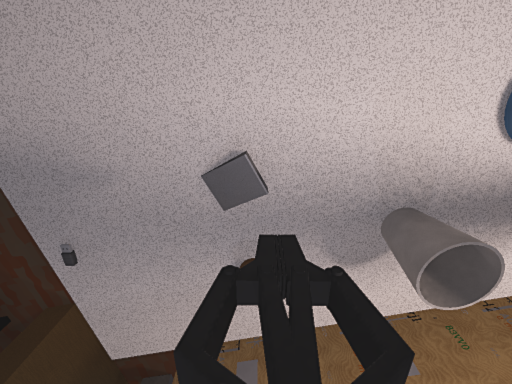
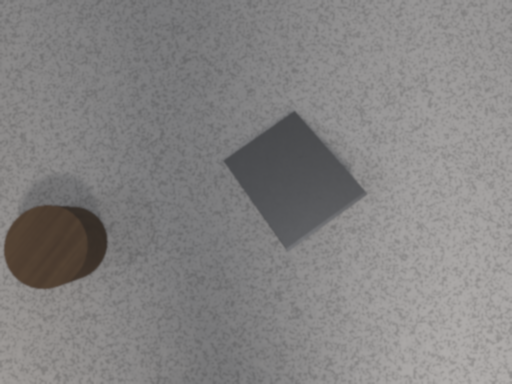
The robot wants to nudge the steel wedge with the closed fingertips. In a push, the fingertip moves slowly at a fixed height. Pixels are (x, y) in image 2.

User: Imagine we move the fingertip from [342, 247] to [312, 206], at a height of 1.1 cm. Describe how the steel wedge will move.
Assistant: It slides along with almost no turn.
